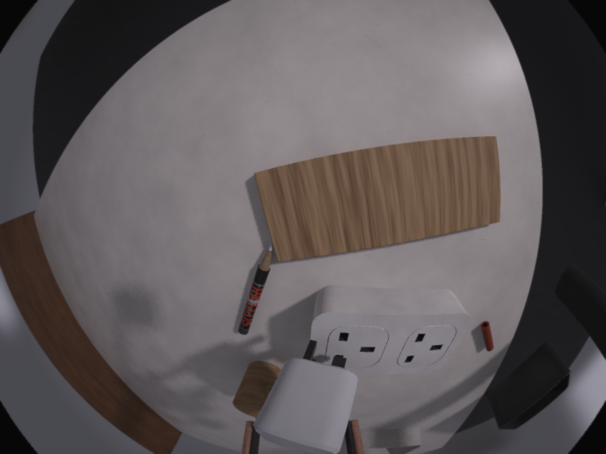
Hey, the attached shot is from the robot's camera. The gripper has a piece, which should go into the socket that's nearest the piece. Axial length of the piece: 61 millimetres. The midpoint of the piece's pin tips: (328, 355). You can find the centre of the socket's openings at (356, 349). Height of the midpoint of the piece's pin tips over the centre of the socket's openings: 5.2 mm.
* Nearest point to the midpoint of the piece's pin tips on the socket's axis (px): (356, 355)
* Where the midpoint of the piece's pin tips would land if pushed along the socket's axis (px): (328, 349)

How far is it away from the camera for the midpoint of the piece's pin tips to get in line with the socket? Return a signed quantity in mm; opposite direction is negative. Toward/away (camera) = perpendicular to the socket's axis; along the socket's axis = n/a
-0.1

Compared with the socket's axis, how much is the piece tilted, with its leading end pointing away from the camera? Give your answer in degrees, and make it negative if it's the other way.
-6

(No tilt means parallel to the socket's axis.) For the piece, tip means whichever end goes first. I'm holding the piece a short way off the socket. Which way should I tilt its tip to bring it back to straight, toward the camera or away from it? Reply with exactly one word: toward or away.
away

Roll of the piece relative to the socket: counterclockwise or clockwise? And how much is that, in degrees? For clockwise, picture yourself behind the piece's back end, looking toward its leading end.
Counterclockwise, 2°

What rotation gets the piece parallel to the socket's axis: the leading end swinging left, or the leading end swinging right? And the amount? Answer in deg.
Left, 11°

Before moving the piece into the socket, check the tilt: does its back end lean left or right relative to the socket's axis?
Left
